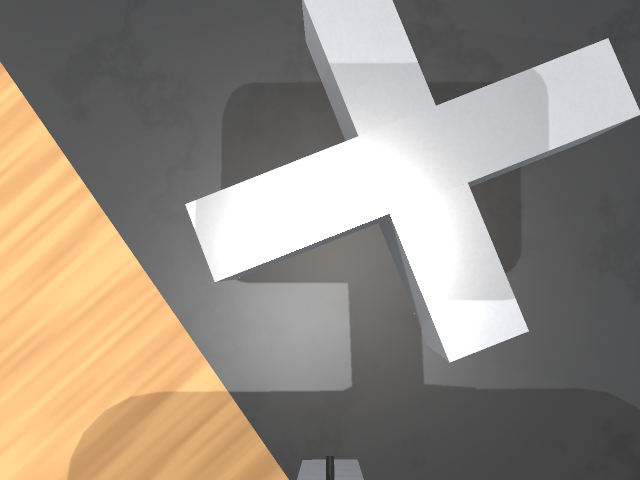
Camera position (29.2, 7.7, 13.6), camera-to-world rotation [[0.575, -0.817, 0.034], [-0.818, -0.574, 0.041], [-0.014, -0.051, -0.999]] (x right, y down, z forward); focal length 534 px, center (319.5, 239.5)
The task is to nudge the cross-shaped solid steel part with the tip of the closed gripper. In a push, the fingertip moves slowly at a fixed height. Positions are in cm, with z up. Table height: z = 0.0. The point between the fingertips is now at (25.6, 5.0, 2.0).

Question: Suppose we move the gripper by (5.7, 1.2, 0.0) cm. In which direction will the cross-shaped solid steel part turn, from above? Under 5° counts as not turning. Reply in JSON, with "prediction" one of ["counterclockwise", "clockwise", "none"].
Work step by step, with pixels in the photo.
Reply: The push goes from (330, 477) to (435, 228).
In the photo, it goes mostly up.
The center of mass is at (404, 169). Projected to the push's height, it's at (409, 163).
The push's line passes right of the center of mass.
Pushing up, right of the center of mass, turns it counterclockwise.
Answer: {"prediction": "counterclockwise"}

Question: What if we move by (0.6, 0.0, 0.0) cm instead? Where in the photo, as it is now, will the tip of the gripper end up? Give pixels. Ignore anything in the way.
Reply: (347, 452)
